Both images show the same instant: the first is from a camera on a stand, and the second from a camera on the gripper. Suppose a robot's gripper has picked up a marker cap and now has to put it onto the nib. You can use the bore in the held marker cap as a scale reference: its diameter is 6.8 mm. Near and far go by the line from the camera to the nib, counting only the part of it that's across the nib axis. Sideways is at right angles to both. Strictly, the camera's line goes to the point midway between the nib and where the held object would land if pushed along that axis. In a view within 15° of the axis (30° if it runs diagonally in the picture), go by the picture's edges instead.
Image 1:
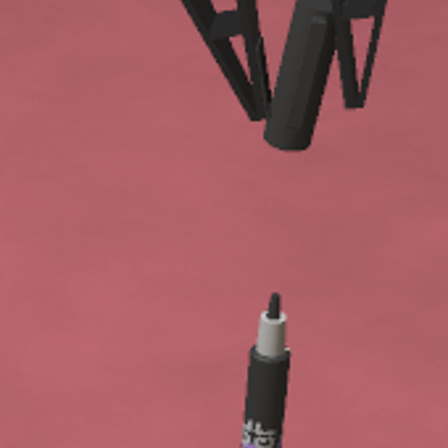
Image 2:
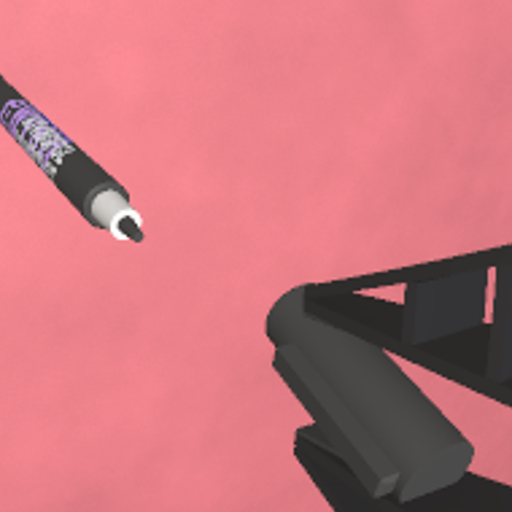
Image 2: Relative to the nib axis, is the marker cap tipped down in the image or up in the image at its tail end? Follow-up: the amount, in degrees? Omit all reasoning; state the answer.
down, 7 degrees

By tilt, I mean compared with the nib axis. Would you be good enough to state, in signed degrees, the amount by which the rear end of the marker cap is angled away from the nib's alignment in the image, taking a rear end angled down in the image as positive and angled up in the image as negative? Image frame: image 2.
+7°

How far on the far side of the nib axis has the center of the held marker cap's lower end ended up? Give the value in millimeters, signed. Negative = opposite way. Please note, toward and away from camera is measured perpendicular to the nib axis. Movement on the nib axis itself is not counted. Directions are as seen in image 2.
6.0

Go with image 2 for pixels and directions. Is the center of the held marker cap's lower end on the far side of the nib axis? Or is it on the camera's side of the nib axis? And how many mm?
far side, 6.0 mm
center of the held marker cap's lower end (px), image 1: (286, 140)
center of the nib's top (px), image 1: (275, 294)
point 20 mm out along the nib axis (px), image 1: (283, 208)
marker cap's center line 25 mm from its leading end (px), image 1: (314, 29)
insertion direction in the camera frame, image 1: [0.03, 0.80, 0.60]
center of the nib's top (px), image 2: (138, 237)
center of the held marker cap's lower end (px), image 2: (296, 312)
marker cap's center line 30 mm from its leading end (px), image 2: (431, 468)
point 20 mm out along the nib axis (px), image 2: (196, 294)
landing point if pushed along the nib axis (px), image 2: (191, 225)
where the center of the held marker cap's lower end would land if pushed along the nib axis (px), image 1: (274, 273)
